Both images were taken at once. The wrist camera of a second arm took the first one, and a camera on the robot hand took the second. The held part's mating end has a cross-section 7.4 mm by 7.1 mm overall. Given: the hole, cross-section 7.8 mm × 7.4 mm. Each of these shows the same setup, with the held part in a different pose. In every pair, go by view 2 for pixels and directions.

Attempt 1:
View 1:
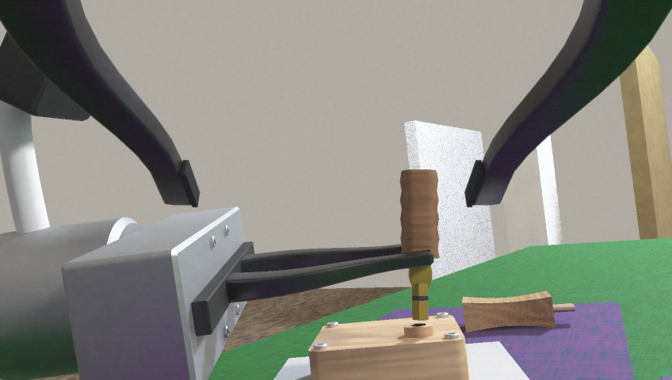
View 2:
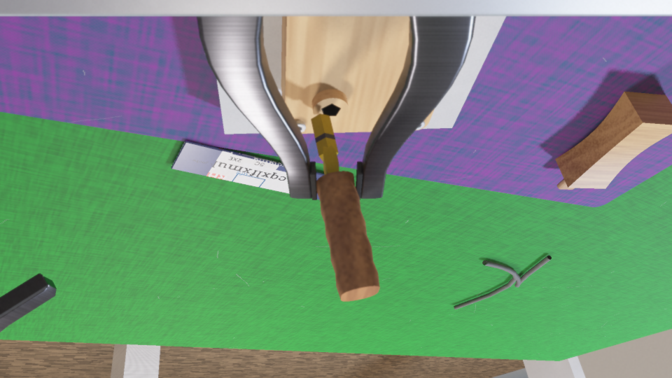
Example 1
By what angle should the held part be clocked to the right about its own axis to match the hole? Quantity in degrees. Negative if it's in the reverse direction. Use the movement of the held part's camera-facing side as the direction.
6
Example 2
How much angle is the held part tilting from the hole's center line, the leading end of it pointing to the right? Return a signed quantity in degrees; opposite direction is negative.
-4
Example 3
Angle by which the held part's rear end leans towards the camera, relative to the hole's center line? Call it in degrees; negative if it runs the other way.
-7
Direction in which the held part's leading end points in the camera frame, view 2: [-0.20, -0.89, 0.42]

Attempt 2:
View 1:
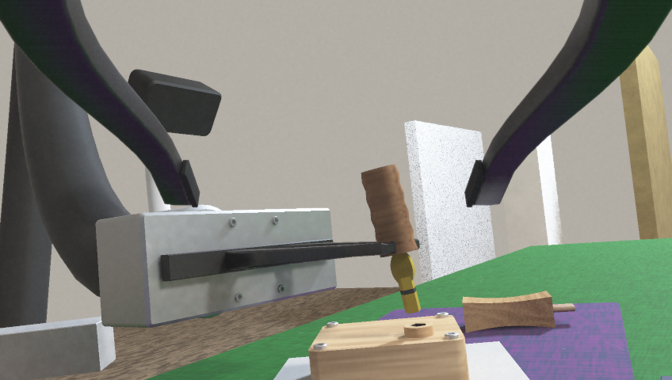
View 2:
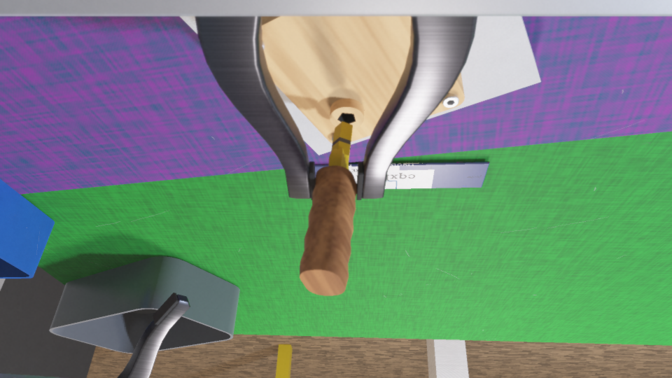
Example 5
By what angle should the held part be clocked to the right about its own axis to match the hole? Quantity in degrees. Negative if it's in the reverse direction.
-14
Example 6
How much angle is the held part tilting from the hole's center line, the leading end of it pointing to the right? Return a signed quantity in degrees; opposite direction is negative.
4
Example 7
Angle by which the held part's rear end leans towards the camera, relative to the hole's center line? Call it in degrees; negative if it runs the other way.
6
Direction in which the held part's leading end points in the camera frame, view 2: [0.11, -0.78, 0.62]

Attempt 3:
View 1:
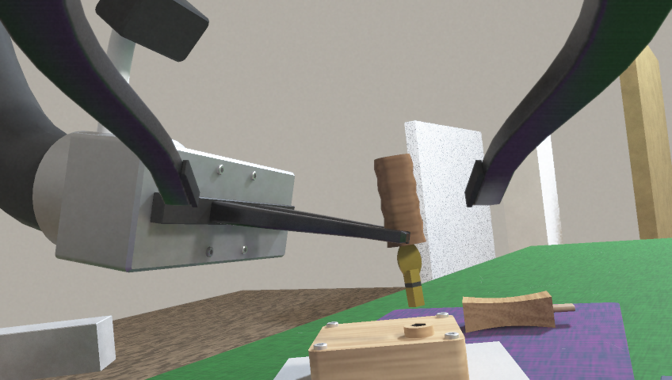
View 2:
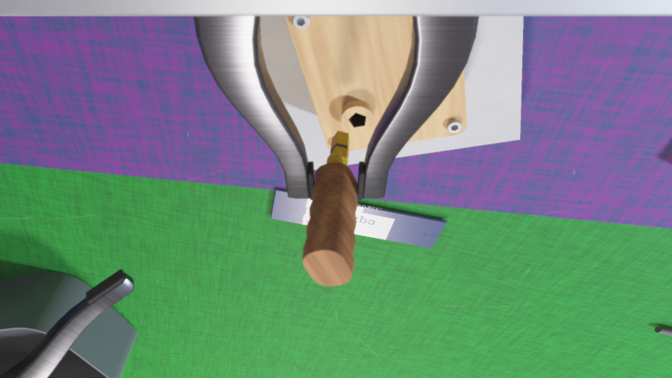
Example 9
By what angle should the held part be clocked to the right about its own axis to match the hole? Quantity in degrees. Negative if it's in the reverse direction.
9
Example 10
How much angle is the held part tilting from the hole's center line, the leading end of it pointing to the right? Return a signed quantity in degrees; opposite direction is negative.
1
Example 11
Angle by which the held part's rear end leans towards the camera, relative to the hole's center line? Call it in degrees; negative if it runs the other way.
3
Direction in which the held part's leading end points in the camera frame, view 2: [0.07, -0.65, 0.75]

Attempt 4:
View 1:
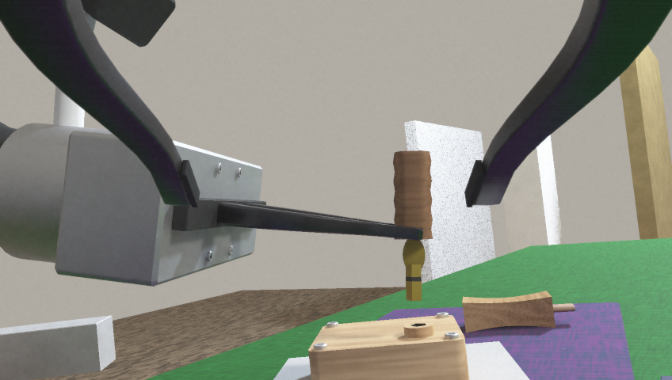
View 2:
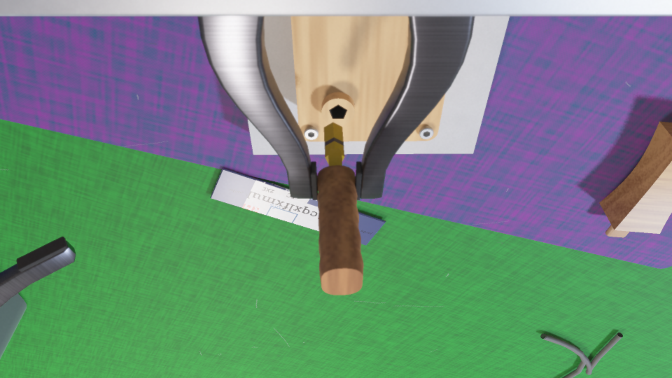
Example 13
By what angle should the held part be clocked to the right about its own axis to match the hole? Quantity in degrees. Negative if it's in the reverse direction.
0
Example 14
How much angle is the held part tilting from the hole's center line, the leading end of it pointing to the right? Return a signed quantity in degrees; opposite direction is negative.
-2
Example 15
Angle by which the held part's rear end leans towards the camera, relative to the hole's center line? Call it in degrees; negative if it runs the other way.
-5
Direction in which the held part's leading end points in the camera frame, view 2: [-0.04, -0.77, 0.64]

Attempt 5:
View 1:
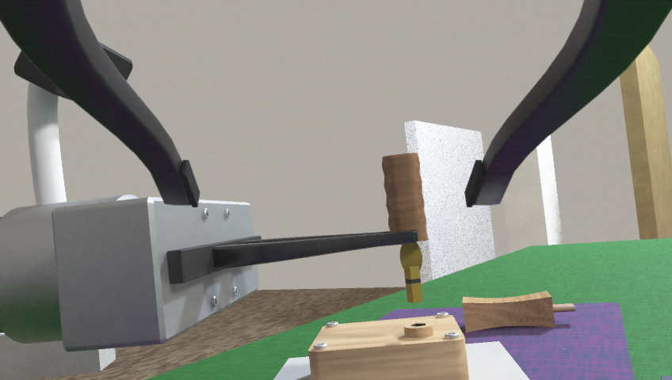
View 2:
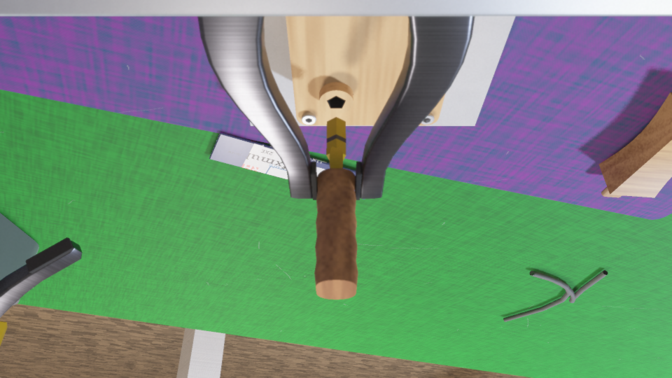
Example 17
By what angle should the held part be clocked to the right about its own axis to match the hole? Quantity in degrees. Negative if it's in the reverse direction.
0
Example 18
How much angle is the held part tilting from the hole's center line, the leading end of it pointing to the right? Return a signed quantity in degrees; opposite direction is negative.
0
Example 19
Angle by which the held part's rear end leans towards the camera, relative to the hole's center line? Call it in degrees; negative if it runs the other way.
0
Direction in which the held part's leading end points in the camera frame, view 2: [0.00, -0.84, 0.54]
